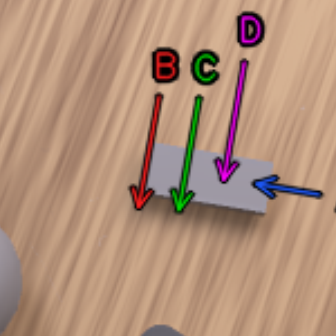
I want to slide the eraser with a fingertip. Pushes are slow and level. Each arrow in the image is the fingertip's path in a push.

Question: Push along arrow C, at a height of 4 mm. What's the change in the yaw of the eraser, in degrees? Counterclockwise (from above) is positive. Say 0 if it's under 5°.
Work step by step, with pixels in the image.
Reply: The push goes from [199, 98] to [179, 209].
In the image, it goes mostly down.
The center of mass is at [206, 179].
The push's line passes left of the center of mass.
Pushing down, left of the center of mass, turns it counterclockwise.
Answer: 57
